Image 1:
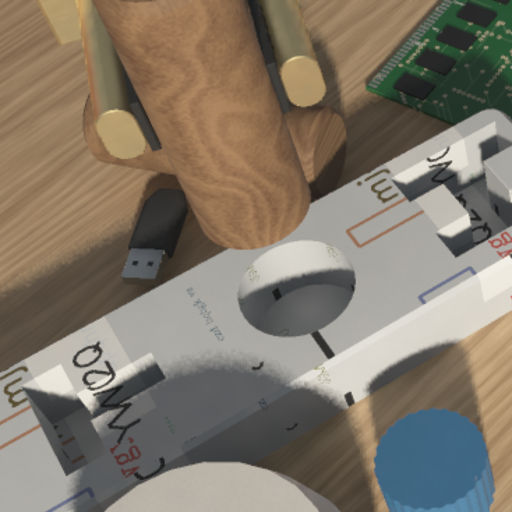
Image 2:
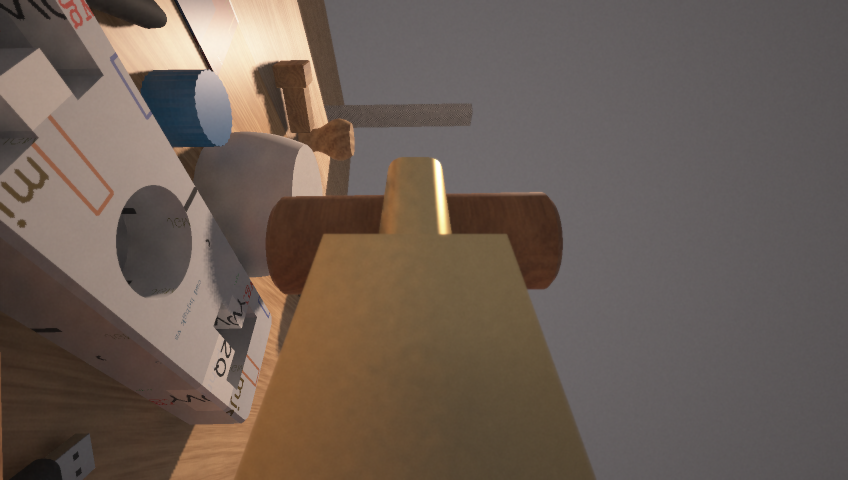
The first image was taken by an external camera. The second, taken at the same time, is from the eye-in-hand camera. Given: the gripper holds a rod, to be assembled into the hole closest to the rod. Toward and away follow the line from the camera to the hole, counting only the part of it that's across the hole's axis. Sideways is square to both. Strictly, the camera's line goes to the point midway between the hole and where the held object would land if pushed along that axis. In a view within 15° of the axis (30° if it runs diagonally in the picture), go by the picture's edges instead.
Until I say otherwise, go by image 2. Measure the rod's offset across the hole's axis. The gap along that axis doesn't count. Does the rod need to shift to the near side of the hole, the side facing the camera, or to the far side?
near
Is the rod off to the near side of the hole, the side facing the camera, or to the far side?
far
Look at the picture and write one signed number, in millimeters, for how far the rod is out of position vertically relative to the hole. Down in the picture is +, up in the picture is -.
+1.8 mm
